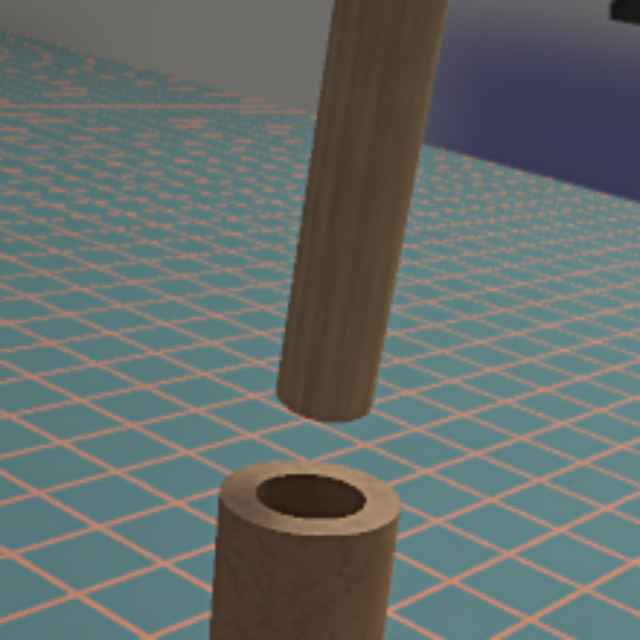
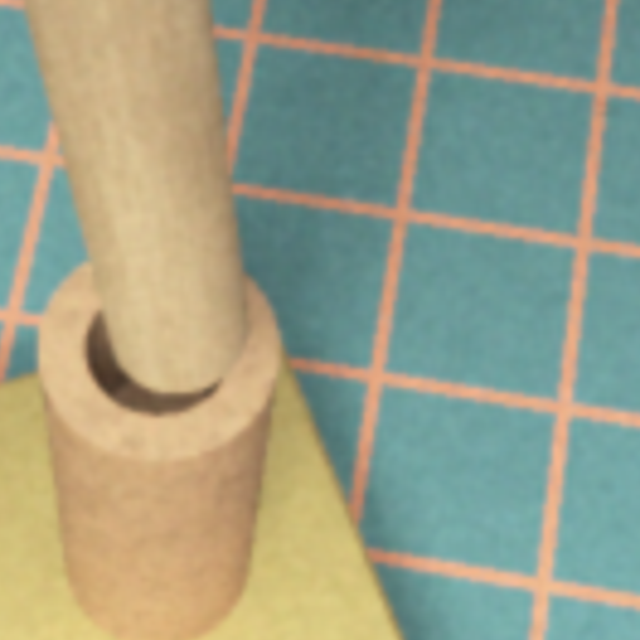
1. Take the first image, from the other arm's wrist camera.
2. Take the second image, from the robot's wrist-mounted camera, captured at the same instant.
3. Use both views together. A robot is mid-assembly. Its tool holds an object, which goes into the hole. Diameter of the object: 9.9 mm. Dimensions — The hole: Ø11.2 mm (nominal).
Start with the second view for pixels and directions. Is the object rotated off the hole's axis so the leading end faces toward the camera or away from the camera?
toward
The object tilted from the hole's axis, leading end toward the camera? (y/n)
yes
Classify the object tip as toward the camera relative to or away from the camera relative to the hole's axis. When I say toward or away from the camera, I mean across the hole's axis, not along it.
toward
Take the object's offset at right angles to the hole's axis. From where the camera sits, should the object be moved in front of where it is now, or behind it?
behind
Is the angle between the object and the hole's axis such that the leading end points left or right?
right
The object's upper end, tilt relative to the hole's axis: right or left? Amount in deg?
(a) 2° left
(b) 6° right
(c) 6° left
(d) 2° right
c
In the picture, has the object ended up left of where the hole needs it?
No
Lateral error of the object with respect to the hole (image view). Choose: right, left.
Right
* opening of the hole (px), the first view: (311, 495)
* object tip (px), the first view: (323, 403)
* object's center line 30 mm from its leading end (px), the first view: (372, 112)
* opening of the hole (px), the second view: (158, 347)
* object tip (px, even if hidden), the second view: (180, 334)
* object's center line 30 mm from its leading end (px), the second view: (135, 97)
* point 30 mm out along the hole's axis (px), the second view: (159, 147)
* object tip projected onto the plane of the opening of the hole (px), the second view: (178, 384)
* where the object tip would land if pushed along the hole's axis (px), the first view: (315, 483)
